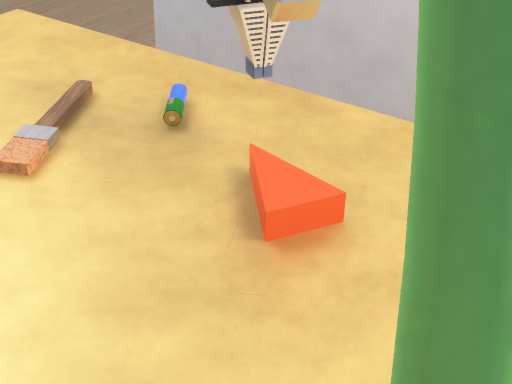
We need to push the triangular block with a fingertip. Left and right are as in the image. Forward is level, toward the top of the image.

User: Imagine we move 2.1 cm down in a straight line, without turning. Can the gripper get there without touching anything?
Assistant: Yes.
